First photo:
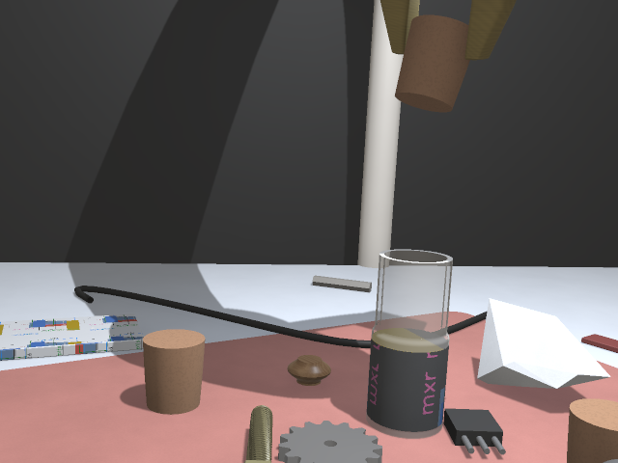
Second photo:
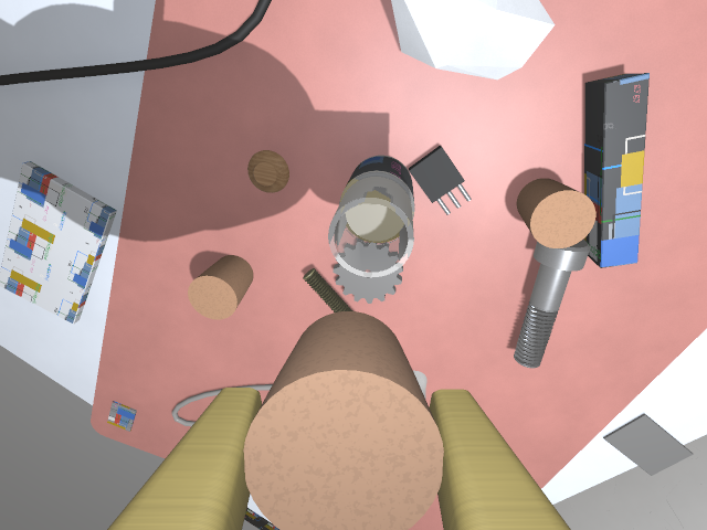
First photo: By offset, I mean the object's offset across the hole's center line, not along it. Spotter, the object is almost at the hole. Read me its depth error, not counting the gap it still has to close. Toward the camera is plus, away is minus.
+4 mm

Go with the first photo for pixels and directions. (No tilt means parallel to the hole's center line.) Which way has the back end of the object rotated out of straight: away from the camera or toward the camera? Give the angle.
Away from the camera, 11°

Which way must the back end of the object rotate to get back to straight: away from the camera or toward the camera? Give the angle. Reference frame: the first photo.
Toward the camera, 11°

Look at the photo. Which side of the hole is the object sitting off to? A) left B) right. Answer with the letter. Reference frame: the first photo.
A

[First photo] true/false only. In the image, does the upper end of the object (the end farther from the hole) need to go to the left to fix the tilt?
true
